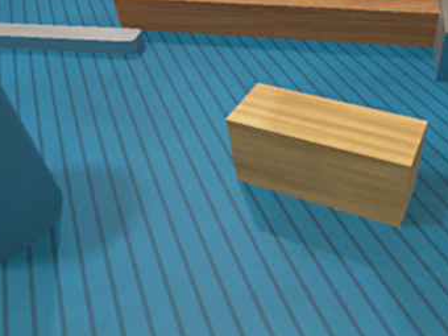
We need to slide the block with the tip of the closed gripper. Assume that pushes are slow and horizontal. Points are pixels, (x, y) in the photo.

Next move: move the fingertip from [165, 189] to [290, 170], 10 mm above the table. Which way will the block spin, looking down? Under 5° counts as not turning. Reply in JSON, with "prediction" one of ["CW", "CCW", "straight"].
{"prediction": "CW"}
